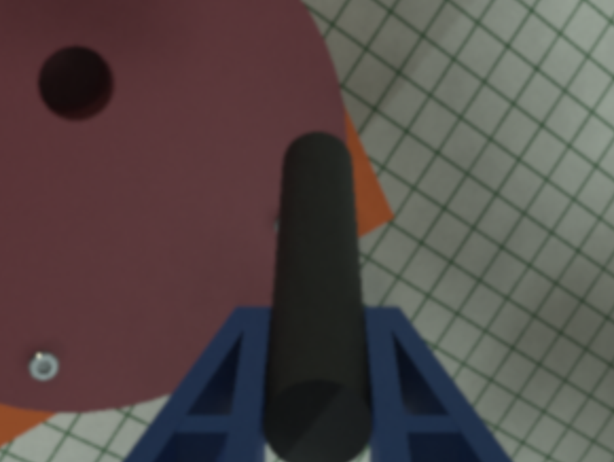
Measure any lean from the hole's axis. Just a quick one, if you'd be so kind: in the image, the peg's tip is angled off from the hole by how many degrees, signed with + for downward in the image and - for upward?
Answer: -7°
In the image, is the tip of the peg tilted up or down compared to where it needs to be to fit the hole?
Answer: up
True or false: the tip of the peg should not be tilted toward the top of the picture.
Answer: True
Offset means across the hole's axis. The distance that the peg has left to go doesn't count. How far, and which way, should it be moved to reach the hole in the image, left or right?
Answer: 25.5 mm left
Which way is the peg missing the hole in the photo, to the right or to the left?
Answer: It's missing it to the right.
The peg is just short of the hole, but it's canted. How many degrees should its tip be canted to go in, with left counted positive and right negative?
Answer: +20°
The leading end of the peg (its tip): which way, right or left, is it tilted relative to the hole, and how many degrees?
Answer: Right, 20°
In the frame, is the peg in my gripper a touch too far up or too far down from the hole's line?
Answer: down
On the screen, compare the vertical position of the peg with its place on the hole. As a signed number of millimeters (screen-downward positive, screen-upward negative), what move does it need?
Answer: -6.7 mm
